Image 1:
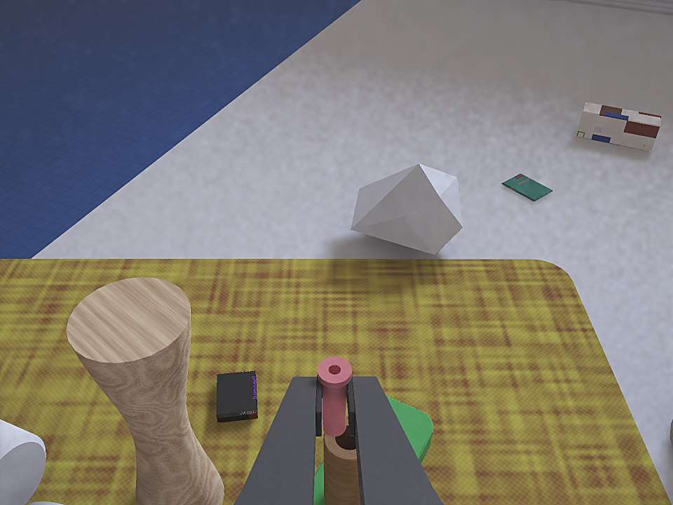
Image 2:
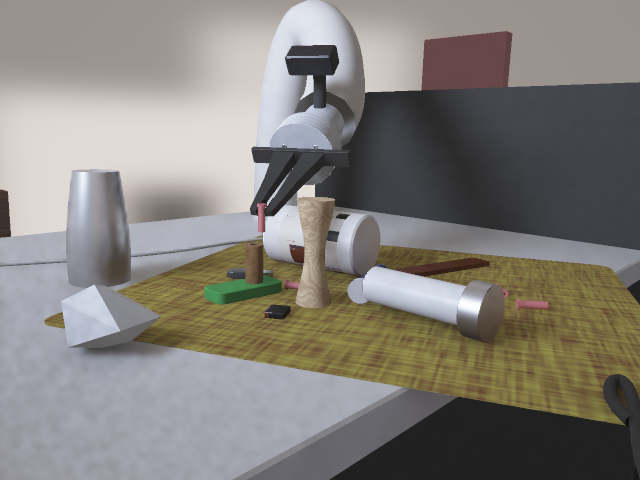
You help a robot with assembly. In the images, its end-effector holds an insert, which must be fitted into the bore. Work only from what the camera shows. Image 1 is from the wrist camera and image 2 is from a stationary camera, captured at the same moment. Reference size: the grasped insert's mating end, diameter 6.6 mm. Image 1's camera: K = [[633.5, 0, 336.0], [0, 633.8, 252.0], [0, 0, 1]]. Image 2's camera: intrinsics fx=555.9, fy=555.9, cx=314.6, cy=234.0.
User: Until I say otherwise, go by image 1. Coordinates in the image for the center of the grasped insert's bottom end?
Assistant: [334, 426]

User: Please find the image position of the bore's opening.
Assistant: [349, 437]

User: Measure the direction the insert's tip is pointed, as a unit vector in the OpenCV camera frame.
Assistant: [-0.01, 0.78, 0.63]

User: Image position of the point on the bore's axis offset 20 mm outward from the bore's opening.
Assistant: [350, 395]

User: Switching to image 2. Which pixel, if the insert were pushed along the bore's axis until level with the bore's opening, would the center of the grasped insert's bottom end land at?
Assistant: [261, 244]

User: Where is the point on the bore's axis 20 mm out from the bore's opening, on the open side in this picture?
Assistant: [254, 222]

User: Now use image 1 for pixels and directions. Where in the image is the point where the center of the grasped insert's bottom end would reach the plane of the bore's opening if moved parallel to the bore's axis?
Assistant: [334, 449]

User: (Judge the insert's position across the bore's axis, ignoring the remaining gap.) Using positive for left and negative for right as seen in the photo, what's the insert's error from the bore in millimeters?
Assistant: +4.5 mm

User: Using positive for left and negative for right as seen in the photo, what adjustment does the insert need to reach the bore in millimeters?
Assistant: -4.5 mm

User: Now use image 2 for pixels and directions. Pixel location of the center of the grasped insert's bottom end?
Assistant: [261, 231]

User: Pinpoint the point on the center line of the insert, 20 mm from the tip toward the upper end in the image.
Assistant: [261, 209]

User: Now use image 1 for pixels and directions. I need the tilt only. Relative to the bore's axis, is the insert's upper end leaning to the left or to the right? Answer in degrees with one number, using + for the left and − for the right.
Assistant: 0

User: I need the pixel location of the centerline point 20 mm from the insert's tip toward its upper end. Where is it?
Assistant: [334, 381]

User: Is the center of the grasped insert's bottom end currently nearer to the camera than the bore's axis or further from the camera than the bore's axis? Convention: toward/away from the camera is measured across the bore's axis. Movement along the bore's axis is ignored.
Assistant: nearer

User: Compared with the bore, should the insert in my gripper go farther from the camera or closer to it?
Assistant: It should go farther from the camera.

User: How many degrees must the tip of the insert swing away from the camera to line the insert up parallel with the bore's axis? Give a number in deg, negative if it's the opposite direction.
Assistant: 0

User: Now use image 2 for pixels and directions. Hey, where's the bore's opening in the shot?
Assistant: [254, 244]

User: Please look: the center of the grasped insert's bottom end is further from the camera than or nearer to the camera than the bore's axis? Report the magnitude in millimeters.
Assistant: further, 1.8 mm

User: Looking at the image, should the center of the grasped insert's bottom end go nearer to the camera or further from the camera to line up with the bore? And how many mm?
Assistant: nearer, 1.8 mm
